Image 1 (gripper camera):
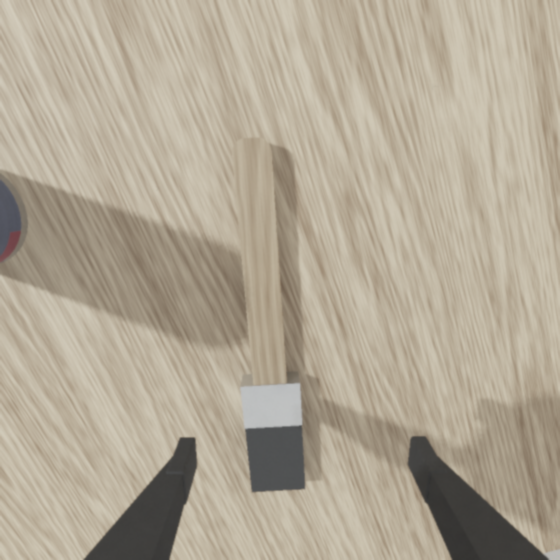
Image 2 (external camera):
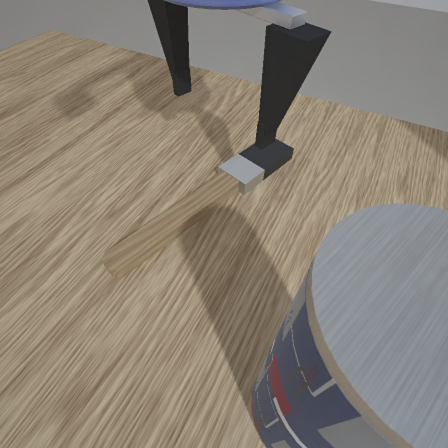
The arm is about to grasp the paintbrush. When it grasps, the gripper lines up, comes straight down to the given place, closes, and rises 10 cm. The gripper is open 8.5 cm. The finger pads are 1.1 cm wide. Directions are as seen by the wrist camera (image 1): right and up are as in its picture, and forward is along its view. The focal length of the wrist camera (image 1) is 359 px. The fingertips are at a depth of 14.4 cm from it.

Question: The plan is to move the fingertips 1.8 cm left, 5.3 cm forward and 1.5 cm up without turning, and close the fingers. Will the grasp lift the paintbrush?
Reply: Yes.

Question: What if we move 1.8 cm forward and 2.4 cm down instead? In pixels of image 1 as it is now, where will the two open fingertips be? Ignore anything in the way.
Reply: (206, 484) and (393, 483)
